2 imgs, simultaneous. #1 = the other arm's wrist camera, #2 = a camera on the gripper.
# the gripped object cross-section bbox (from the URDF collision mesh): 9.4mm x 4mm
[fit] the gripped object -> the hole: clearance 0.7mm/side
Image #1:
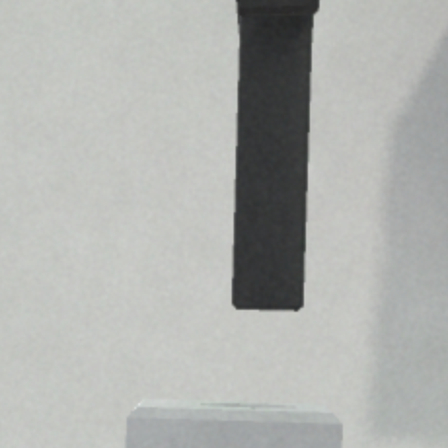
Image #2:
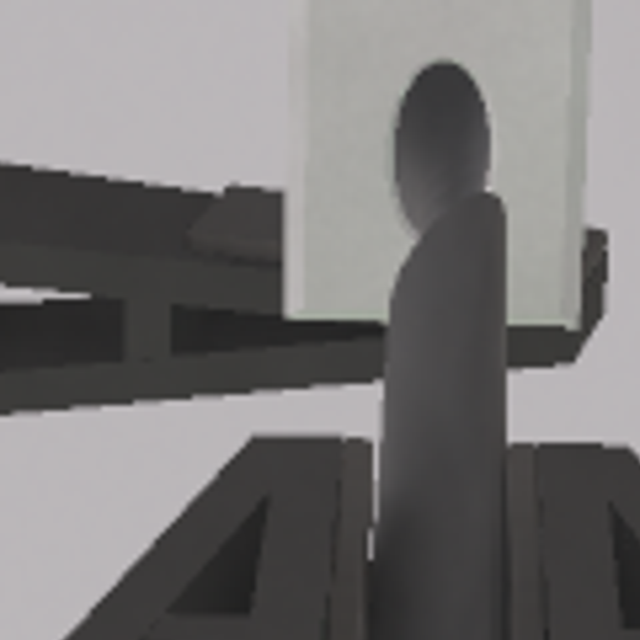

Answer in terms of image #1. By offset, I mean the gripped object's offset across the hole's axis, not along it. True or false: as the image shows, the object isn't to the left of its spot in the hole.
True

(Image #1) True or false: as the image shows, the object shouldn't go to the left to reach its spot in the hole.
False

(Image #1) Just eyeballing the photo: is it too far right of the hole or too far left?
It's too far right.
